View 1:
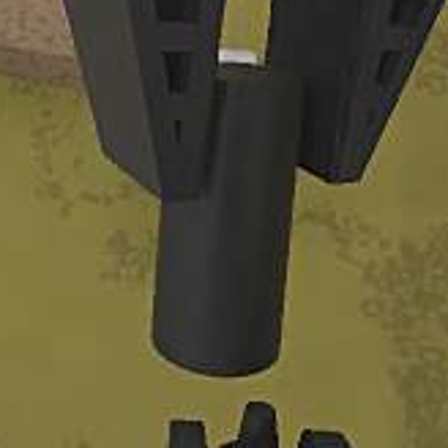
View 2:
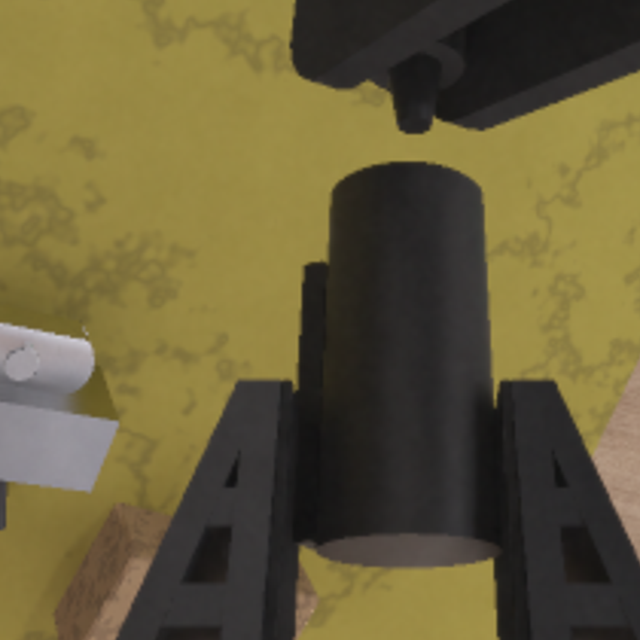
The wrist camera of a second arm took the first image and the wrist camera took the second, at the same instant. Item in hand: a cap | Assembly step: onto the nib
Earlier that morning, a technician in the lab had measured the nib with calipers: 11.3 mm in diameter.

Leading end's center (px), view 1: (214, 343)
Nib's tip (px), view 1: (260, 409)
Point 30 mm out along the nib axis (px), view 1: (277, 146)
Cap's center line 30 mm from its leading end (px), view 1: (234, 107)
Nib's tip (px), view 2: (414, 125)
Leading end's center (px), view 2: (406, 197)
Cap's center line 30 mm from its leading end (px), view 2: (408, 497)
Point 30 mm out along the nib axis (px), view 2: (417, 442)
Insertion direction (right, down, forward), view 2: [0.00, -0.85, 0.53]
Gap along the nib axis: 2.6 mm
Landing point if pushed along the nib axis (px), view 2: (406, 175)
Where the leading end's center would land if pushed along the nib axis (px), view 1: (213, 363)
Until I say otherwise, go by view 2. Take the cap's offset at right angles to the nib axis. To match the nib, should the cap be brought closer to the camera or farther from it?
Closer
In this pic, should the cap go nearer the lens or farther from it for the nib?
Nearer
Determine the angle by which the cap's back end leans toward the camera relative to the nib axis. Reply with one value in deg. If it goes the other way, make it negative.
2
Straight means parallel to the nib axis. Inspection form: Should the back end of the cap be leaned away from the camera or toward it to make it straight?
The back end should be leaned 2° away from the camera.
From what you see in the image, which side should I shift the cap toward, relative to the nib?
The right
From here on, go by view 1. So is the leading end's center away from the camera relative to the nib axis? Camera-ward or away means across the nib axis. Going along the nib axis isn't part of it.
Yes
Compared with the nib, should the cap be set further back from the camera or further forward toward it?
Further forward
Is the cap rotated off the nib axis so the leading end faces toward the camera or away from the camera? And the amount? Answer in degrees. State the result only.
Away, 2°
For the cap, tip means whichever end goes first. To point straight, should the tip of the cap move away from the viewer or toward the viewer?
toward
